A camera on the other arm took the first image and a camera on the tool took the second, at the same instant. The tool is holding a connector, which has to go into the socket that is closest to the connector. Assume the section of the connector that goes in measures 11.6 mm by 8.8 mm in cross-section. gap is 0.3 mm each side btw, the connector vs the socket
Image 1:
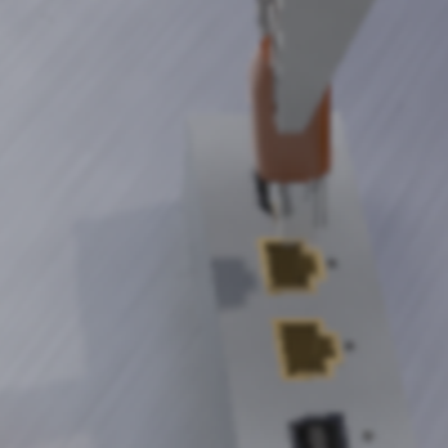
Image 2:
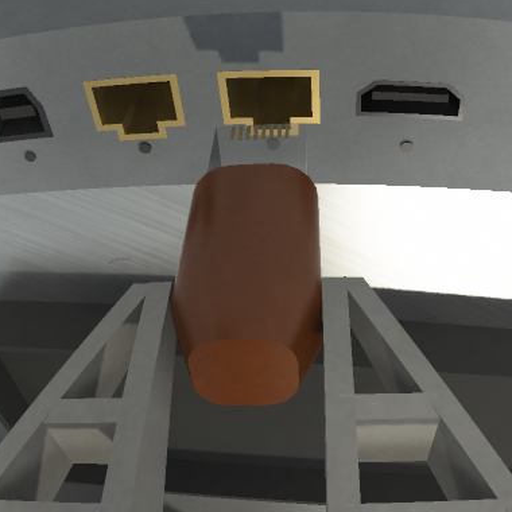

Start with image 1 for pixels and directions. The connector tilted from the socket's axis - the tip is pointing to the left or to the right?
right
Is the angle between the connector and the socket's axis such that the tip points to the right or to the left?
right
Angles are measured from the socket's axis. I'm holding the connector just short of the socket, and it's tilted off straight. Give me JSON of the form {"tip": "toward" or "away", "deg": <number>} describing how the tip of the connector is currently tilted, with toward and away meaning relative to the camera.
{"tip": "toward", "deg": 1.7}
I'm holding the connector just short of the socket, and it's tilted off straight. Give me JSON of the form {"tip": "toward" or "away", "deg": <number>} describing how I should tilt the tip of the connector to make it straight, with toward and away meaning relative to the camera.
{"tip": "away", "deg": 1.7}
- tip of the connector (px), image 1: (293, 221)
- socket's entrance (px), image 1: (286, 265)
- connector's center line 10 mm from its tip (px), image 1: (292, 180)
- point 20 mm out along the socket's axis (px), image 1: (297, 188)
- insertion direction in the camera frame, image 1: [0.00, 0.63, 0.78]
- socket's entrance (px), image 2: (269, 97)
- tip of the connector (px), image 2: (262, 144)
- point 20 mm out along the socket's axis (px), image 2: (255, 184)
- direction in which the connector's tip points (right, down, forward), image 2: [0.01, -0.79, 0.62]
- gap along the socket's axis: 11.5 mm
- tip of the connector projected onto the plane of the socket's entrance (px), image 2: (269, 98)
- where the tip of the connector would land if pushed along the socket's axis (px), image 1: (287, 265)
